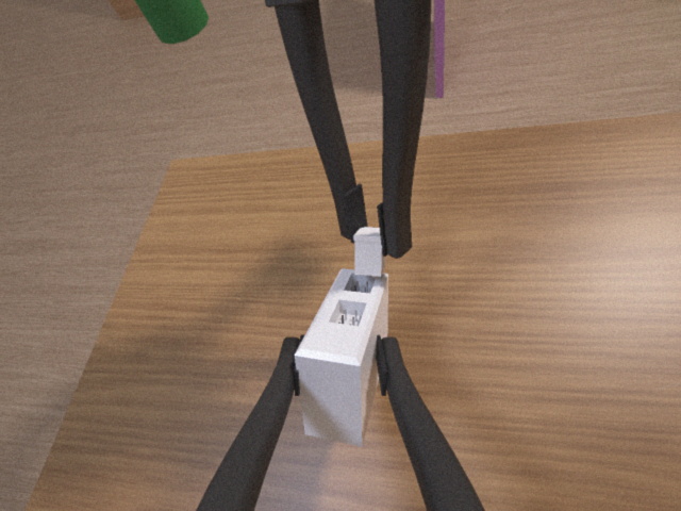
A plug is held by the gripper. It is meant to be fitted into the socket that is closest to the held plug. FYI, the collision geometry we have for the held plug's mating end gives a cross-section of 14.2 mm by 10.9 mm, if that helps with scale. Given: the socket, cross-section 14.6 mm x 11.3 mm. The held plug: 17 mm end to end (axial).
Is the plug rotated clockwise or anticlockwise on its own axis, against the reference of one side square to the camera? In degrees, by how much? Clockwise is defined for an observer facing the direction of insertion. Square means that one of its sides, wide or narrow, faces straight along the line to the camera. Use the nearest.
Clockwise, 9 degrees

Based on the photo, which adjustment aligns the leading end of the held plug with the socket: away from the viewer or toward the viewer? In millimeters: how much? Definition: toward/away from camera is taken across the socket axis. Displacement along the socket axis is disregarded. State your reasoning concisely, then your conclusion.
Leading end at (370, 270), socket at (360, 282)
Gap along the axis ≈ 3.8 mm
Pushed straight in, it lands at (370, 278)
Its miss has a component of 4.6 px away from the viewer
Scale that way ≈ 1.23 px/mm
Offset = 4.6 / 1.23 = 3.7 mm
So: Toward, 3.7 mm

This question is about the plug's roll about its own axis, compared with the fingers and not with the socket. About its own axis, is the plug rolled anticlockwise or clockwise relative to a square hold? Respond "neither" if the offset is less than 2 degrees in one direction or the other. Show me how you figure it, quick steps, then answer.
Across its leading end, its midline runs from (358, 269) to (383, 271)
Square in the fingers, that would run from (361, 267) to (381, 273)
So it's rolled about 29° anticlockwise
So: Anticlockwise

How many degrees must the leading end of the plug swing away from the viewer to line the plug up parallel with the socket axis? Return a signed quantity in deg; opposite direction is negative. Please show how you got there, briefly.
If it were straight, the plug would be seen about 60° from end-on
It's seen about 71° from end-on
Its tail end leans 71 - 60 = 11° away from the viewer, so its leading end points toward the viewer
So: 11

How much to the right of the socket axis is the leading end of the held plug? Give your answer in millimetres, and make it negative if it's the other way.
4.4

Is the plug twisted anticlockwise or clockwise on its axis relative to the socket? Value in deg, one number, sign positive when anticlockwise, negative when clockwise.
2
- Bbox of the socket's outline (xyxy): [343, 272, 376, 293]
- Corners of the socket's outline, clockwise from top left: (351, 272), (376, 275), (370, 293), (343, 290)
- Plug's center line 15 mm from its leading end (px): (371, 236)
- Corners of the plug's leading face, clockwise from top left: (361, 264), (385, 266), (381, 276), (354, 274)
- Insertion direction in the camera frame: [0.05, 0.88, 0.47]
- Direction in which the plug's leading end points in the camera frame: [0.01, 0.96, 0.29]
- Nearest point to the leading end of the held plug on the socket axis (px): (360, 274)
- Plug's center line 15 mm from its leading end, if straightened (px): (370, 238)
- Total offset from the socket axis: 5.7 mm
